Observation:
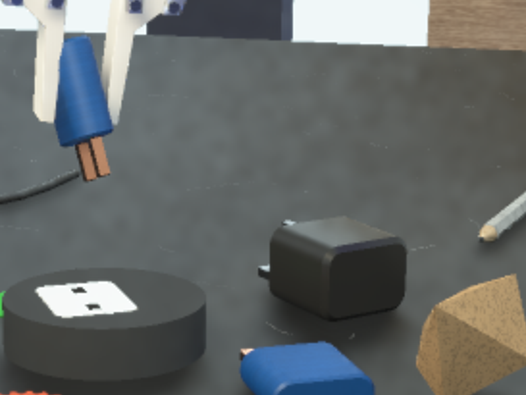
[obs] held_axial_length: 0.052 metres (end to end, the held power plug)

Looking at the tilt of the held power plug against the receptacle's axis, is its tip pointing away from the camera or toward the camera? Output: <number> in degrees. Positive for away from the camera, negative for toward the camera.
-15
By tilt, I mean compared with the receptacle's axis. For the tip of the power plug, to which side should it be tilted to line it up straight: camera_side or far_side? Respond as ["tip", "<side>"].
["tip", "far_side"]
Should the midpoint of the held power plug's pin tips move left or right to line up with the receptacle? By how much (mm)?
Left, 4.9 mm
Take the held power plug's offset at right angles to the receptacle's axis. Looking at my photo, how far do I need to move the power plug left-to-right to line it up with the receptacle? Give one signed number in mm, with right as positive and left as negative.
-4.9 mm
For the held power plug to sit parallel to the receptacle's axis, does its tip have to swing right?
No
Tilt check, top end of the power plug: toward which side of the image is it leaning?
Left
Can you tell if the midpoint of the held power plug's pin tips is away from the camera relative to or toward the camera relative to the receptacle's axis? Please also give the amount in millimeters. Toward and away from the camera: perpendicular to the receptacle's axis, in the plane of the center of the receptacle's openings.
Hard to tell from this view: probably between 2.0 mm away and 13.0 mm away. A closer look or another angle would help.
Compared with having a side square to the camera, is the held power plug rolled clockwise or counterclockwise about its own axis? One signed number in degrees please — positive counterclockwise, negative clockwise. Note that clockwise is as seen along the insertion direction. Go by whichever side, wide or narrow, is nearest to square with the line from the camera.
+14
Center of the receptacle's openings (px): x=85, y=298
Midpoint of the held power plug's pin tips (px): x=97, y=178
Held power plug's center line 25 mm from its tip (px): x=80, y=115
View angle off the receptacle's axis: 73°
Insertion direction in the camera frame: [-0.01, 0.95, 0.31]
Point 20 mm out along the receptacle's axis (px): x=85, y=248
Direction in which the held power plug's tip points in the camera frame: [0.25, 0.97, 0.07]
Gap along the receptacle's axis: 46.5 mm
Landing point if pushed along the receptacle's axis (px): x=98, y=294
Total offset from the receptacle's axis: 6.9 mm
